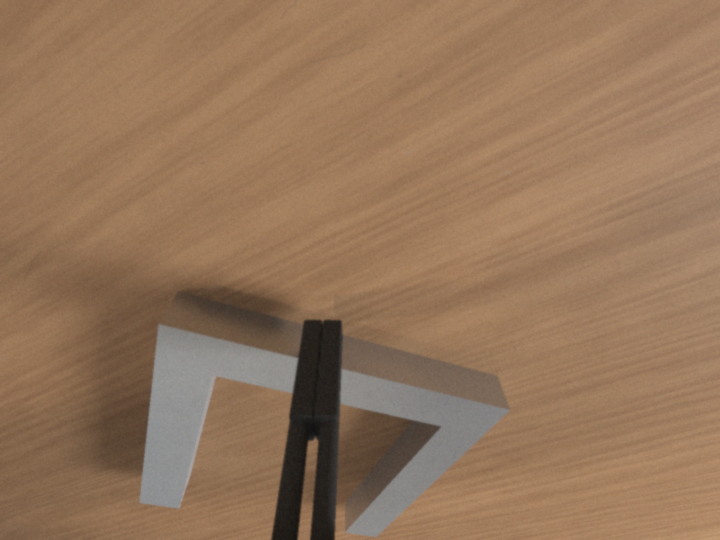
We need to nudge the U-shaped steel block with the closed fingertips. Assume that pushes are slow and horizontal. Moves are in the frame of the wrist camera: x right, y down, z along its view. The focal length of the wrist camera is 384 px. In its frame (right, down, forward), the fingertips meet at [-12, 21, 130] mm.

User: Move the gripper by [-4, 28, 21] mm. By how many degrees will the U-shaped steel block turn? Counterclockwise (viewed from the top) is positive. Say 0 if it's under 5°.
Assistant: 0

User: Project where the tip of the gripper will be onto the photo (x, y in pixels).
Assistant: [318, 395]
